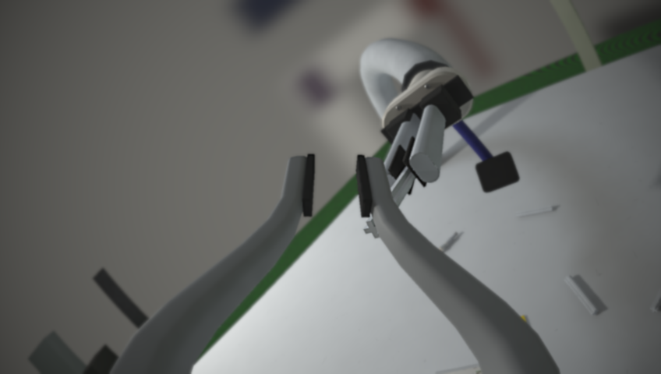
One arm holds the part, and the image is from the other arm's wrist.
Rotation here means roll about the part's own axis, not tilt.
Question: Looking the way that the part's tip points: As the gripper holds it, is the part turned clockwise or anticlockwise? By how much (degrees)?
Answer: anticlockwise, 10°
